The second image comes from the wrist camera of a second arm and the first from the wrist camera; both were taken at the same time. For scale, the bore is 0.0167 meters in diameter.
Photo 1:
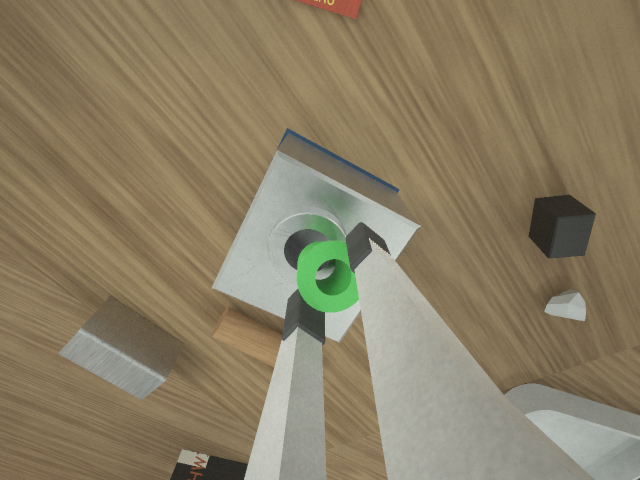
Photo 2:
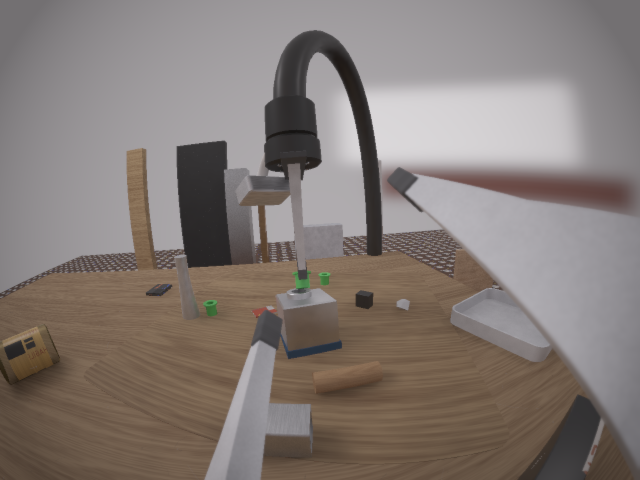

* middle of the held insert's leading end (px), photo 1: [320, 264]
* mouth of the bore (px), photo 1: [308, 251]
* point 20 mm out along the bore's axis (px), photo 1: [306, 281]
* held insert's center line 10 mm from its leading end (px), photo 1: [327, 270]
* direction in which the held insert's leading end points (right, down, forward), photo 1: [-0.21, -0.15, 0.97]
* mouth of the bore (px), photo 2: [298, 290]
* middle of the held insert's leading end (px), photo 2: [303, 288]
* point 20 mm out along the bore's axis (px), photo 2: [297, 273]
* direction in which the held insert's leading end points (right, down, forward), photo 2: [0.10, 0.95, -0.28]
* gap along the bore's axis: 2.7 mm
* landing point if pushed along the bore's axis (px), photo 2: [303, 290]
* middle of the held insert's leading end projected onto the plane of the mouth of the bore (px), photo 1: [320, 260]
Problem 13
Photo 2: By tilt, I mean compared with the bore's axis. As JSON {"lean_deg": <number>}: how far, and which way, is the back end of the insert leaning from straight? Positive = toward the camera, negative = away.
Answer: {"lean_deg": -19}
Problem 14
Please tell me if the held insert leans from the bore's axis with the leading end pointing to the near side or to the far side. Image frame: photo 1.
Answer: far side
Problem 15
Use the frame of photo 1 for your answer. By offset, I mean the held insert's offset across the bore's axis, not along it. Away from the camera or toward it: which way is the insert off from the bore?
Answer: away
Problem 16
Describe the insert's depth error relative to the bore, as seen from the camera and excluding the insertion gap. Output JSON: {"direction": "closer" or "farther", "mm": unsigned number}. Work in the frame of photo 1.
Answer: {"direction": "farther", "mm": 3.2}
